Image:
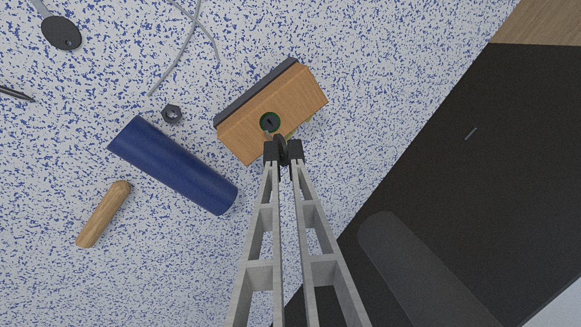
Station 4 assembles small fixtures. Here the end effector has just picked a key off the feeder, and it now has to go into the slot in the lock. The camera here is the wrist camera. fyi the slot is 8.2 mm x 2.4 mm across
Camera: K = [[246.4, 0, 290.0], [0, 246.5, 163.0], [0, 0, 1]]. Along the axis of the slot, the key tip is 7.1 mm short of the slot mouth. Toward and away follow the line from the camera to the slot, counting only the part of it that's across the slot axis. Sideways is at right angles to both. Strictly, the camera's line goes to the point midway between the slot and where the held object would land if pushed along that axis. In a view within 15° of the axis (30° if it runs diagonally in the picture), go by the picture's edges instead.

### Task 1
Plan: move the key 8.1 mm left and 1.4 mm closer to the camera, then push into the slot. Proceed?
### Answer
No. That move goes the wrong way. Swing the key's rear end 5° left and 4° closer to the camera, pivoting on its tip. Turn it 31° counterclockwise, as seen from its rear end. Shift the key 8.1 mm right and 1.4 mm closer to the camera. Then push it straight in.
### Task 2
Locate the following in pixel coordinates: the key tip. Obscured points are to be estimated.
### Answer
[264, 131]
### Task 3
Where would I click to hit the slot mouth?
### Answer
[270, 122]
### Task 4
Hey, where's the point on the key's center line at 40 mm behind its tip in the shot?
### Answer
[281, 151]
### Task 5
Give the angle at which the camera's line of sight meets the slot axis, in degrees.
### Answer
22°
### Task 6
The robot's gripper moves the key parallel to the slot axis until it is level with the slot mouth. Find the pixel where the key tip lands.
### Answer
[263, 129]
